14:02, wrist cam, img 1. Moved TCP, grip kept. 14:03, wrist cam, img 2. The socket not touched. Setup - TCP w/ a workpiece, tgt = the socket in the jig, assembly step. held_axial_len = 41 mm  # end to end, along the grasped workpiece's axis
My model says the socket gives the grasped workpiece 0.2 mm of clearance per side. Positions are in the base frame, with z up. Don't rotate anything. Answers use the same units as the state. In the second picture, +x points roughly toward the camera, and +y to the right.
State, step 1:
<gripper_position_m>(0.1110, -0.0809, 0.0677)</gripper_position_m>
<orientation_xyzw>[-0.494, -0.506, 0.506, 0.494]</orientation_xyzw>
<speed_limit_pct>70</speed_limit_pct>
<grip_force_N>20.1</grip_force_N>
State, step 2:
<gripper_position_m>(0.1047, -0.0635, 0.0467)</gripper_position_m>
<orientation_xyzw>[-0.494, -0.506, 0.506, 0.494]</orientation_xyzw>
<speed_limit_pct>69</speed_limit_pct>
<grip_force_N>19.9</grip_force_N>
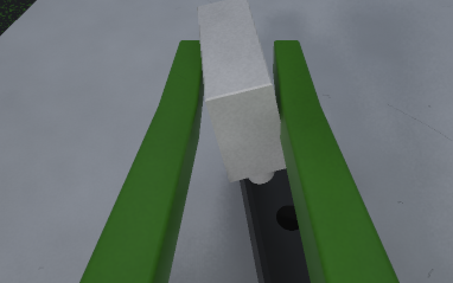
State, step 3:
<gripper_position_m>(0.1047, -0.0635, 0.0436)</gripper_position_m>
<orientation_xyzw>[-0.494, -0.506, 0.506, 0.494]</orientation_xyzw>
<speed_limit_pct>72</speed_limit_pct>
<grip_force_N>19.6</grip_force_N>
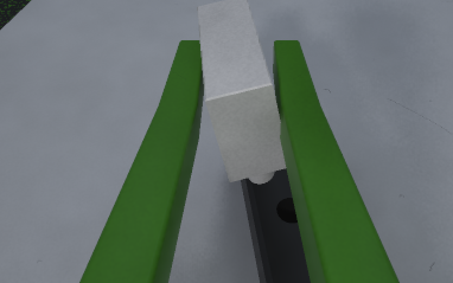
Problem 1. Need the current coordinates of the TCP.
(0.1047, -0.0635, 0.0436)
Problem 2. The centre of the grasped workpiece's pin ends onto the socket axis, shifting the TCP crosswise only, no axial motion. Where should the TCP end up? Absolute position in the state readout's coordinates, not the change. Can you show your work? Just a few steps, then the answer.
Now at (0.1047, -0.0635, 0.0436)
Move by (0.0026, 0.0088, 0.0000)
x: 0.1047 + 0.0026 = 0.1073
y: -0.0635 + 0.0088 = -0.0547
z: 0.0436 + 0.0000 = 0.0436
=> (0.1073, -0.0547, 0.0436)
